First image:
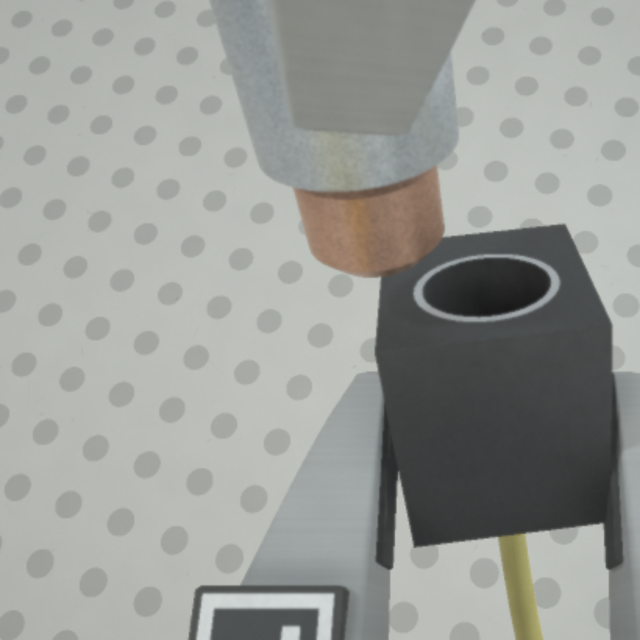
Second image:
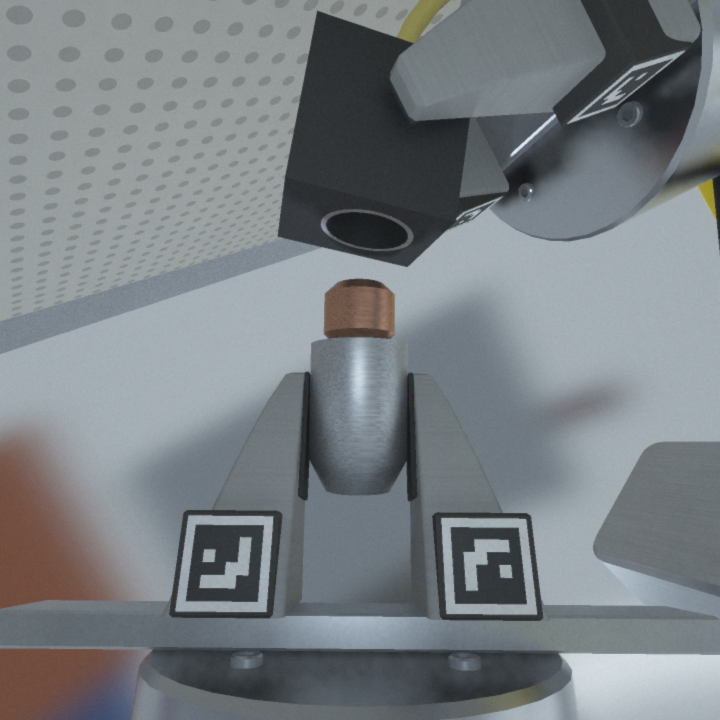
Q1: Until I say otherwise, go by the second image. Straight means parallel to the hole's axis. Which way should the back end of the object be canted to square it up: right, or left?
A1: It should be canted left.
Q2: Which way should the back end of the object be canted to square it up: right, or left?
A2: It should be canted left.
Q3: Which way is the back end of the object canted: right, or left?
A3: It's canted right.
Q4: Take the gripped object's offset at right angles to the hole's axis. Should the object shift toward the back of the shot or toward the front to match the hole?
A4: Toward the front
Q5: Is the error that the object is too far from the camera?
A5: Yes
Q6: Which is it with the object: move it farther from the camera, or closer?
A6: Move it closer to the camera, 13 mm.
